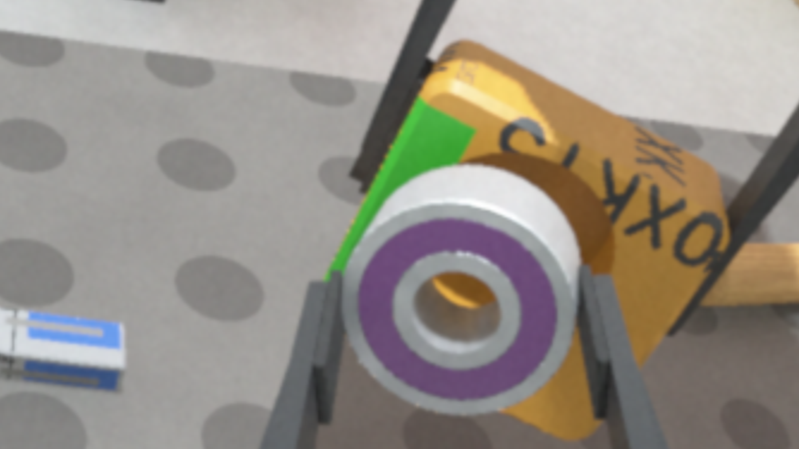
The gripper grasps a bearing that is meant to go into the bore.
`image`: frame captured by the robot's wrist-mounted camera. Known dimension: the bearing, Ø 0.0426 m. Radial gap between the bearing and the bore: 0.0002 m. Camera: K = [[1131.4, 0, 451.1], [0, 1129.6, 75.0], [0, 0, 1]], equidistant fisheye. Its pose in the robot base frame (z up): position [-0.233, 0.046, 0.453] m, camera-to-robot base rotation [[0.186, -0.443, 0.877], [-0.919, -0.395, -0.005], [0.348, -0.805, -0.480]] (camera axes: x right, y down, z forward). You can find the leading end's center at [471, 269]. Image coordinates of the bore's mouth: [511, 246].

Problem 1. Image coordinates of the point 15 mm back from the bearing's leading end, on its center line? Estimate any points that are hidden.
[460, 299]

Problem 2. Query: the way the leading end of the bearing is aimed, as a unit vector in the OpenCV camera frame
[0.15, -0.21, 0.97]

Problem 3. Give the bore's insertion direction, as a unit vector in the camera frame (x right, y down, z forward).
[0.14, -0.33, 0.93]

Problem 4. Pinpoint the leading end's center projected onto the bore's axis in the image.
[504, 282]

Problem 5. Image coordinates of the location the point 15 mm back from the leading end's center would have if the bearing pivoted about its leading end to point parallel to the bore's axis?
[461, 308]

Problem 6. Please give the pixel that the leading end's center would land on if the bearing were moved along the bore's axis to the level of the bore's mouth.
[480, 234]

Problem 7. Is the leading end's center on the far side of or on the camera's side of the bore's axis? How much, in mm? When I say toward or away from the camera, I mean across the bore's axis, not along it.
1 mm to the camera's side

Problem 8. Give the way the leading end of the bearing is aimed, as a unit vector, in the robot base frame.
[0.97, -0.06, -0.24]

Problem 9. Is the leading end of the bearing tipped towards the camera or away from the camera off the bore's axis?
away

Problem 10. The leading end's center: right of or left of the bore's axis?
left

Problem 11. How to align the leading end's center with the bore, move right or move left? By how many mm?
7 mm right

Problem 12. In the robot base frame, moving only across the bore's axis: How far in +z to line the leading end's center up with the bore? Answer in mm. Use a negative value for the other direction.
0
